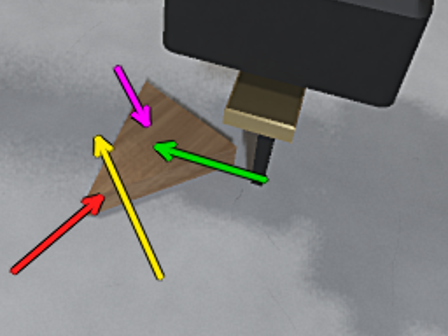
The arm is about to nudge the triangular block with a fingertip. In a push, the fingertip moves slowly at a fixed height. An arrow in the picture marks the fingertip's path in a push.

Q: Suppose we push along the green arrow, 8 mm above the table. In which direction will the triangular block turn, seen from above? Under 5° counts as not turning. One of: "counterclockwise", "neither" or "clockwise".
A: counterclockwise
